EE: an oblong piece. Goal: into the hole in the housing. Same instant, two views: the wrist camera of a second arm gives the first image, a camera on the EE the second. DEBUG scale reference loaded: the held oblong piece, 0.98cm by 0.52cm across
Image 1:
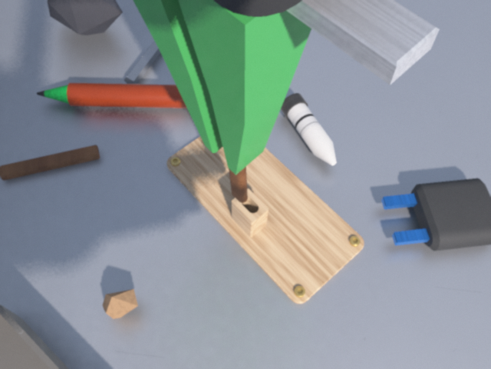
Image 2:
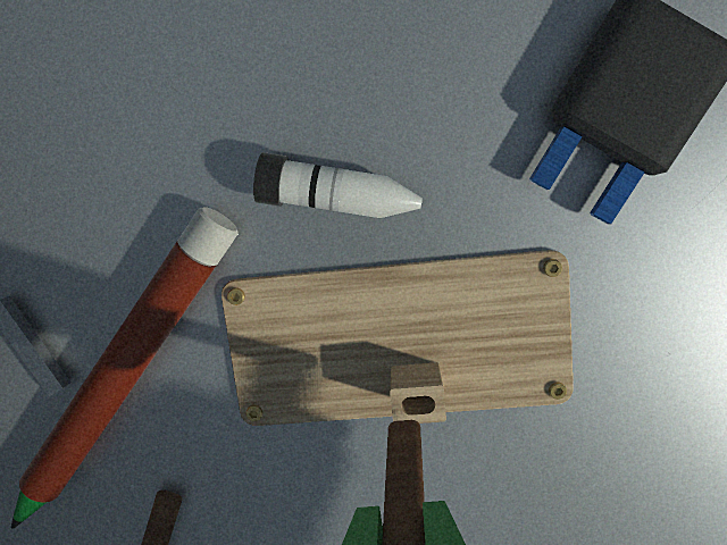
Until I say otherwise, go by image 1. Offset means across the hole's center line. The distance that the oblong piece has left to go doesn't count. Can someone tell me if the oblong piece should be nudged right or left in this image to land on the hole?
It should be nudged right.
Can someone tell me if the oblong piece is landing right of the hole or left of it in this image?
It's landing left of it.
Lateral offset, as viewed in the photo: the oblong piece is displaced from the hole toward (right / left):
Left
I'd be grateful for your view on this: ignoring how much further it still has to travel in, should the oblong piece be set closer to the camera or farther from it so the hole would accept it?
closer
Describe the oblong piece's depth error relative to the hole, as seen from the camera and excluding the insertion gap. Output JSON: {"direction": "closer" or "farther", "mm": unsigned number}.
{"direction": "farther", "mm": 1}
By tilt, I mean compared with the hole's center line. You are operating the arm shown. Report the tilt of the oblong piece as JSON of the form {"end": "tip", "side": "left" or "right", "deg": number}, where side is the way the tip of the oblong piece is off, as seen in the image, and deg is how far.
{"end": "tip", "side": "right", "deg": 3}
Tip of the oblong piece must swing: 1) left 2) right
1
